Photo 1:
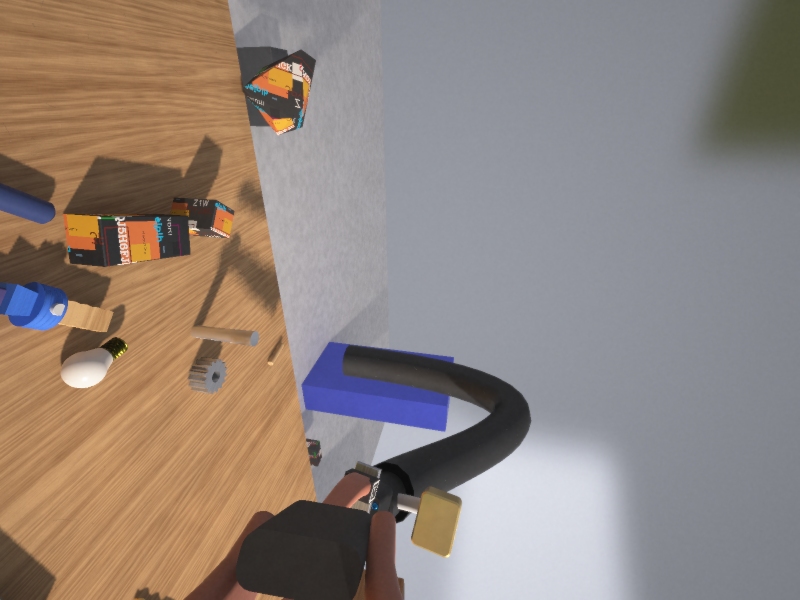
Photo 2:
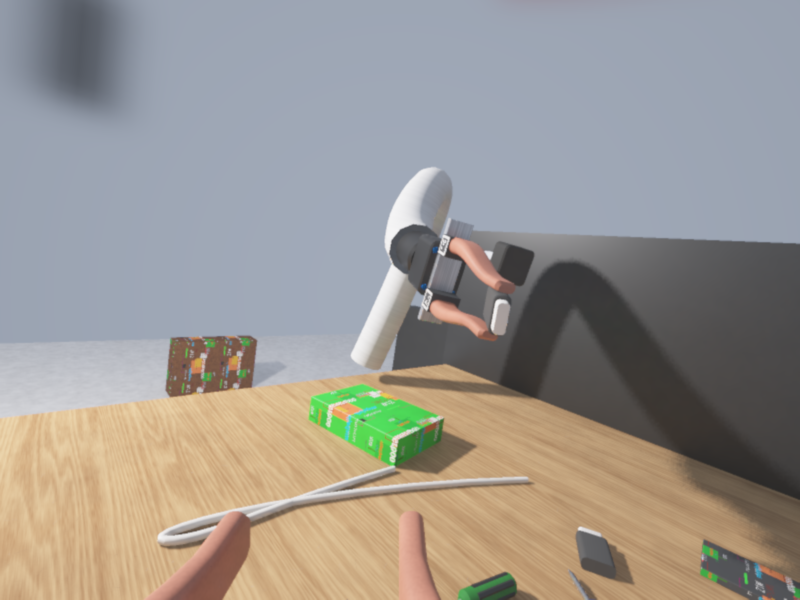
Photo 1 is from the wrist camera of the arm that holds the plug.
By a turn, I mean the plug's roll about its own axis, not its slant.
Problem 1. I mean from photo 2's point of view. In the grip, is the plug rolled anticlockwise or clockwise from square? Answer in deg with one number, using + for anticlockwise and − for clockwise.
9
